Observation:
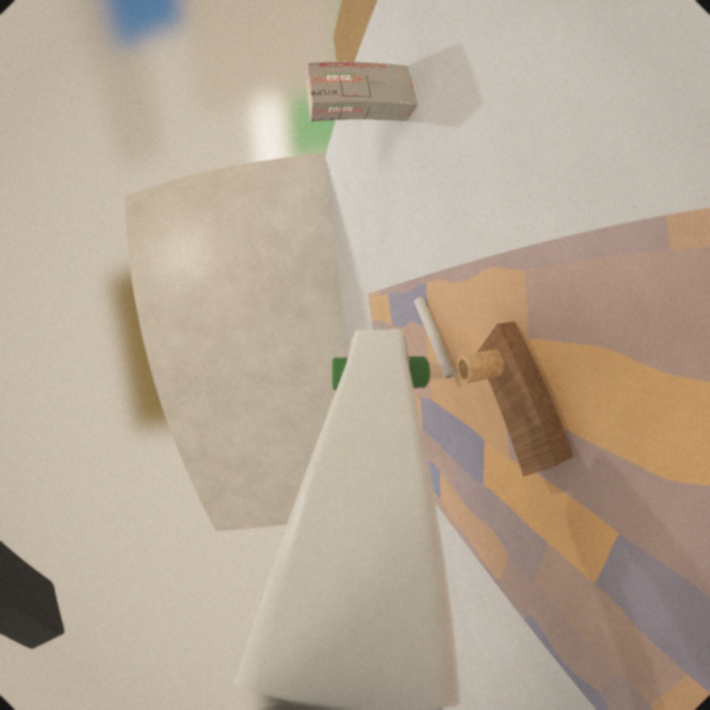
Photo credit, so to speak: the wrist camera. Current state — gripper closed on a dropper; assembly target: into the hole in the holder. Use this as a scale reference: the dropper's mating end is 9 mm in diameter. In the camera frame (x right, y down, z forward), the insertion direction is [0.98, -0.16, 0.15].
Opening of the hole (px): (463, 369)
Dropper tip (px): (459, 370)
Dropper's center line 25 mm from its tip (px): (406, 372)
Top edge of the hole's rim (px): (461, 359)
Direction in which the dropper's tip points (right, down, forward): [0.99, -0.02, 0.10]
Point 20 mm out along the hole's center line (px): (423, 377)
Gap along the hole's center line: 2.1 mm
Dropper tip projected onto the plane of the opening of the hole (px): (463, 369)
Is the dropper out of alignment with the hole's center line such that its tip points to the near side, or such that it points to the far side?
Near side
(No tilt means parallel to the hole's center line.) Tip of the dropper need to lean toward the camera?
No
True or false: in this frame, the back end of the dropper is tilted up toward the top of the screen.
True
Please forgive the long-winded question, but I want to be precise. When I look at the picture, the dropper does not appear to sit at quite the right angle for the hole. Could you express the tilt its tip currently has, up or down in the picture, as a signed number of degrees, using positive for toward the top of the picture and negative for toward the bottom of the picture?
-8°
